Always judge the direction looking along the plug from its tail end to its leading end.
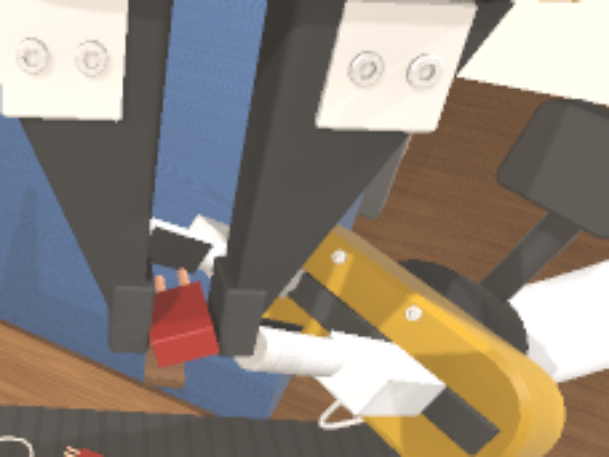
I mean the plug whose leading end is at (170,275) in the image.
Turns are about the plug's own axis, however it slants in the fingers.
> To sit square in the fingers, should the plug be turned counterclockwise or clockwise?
clockwise
